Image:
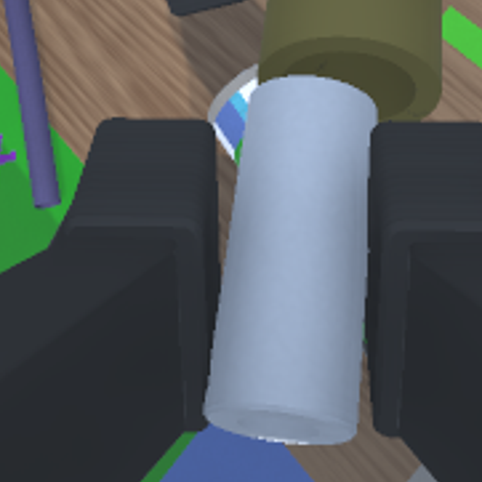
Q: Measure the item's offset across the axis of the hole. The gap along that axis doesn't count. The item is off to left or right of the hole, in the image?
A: Left
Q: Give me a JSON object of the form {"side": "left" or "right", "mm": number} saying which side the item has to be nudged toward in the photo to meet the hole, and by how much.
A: {"side": "right", "mm": 3.2}
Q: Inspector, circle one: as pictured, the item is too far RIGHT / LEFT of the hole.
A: Left
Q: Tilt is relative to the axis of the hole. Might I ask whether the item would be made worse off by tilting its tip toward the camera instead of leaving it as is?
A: Yes
